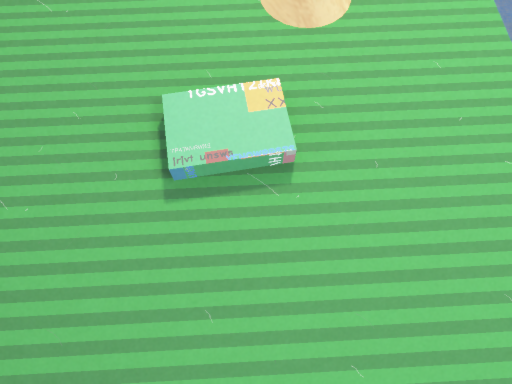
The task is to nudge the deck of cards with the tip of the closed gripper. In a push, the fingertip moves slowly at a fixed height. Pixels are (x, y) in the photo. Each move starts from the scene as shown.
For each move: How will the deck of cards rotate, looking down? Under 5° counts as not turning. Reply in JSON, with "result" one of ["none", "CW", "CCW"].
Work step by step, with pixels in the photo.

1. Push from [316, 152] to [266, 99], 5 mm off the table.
Center of mass: [227, 127]
Looking along the push, its line passes 36 mm right of the center of mass.
Pushing on the right turns it counterclockwise.
Answer: {"result": "CCW"}

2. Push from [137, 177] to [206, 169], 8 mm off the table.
Center of mass: [227, 127]
Looking along the push, its line passes 30 mm right of the center of mass.
Pushing on the right turns it counterclockwise.
Answer: {"result": "CCW"}
